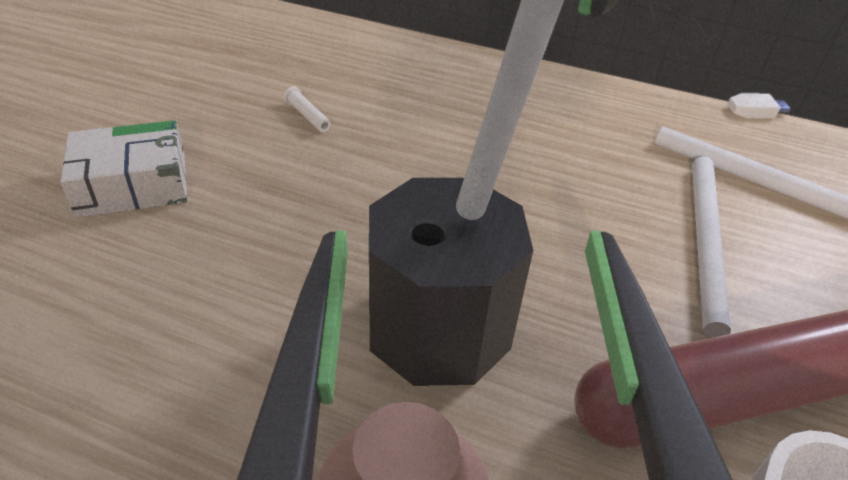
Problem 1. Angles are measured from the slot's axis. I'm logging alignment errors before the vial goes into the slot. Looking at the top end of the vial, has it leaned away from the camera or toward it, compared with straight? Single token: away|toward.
toward

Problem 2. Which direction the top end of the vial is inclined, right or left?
It is inclined to the right.

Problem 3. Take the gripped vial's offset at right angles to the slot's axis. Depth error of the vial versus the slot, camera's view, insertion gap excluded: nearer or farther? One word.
farther

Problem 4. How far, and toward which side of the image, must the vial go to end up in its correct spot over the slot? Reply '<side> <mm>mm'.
left 11.0mm
